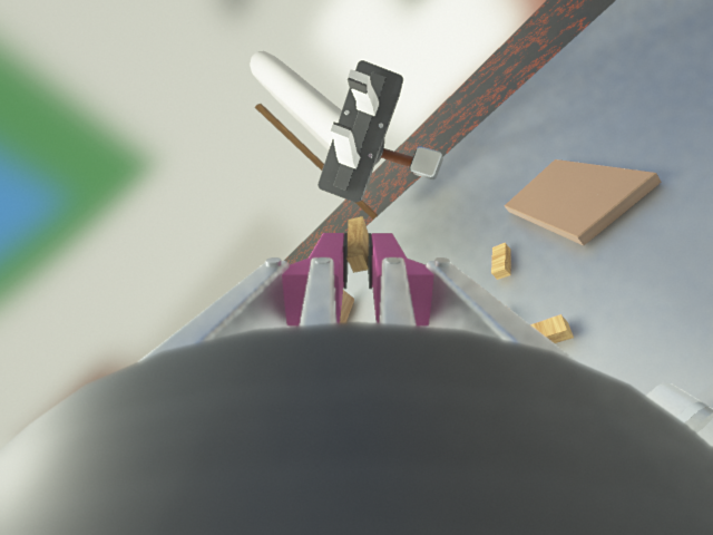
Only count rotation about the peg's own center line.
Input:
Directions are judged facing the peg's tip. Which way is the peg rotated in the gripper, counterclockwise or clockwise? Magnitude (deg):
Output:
Clockwise, 16°
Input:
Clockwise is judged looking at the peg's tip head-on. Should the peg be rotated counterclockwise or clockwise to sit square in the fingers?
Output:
Counterclockwise
